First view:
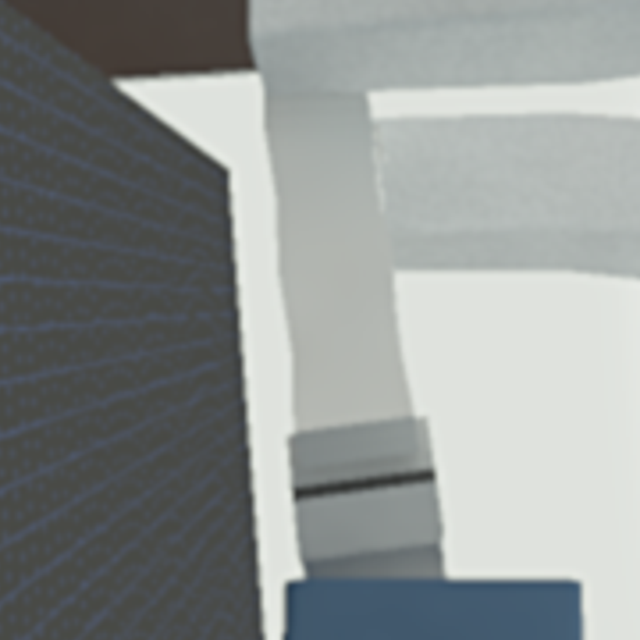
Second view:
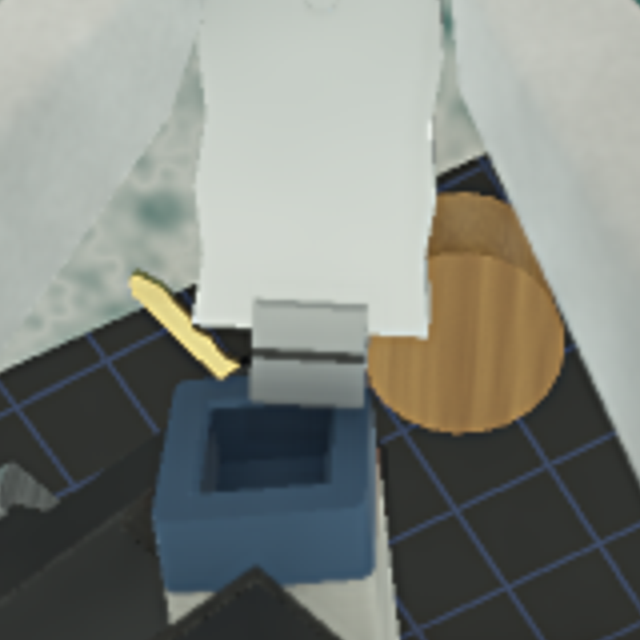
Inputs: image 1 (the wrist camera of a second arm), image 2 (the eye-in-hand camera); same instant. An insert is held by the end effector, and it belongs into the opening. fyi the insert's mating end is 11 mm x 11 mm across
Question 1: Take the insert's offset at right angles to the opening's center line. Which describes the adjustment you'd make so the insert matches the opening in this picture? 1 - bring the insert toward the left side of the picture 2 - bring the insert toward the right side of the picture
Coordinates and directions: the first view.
2

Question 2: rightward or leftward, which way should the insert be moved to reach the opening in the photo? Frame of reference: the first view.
rightward

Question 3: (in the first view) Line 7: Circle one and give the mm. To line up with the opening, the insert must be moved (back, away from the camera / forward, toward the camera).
Forward, toward the camera, 4.8 mm

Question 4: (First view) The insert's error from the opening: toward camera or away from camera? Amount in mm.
Away from camera, 4.8 mm.

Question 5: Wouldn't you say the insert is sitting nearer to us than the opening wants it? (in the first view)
No

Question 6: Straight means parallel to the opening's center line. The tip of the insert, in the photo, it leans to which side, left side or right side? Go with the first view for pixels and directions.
right

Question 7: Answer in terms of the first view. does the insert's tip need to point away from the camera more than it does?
yes

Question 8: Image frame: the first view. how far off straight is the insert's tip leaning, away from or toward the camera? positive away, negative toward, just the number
-8°

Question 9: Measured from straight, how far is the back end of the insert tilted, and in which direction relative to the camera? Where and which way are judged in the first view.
8°, away from the camera
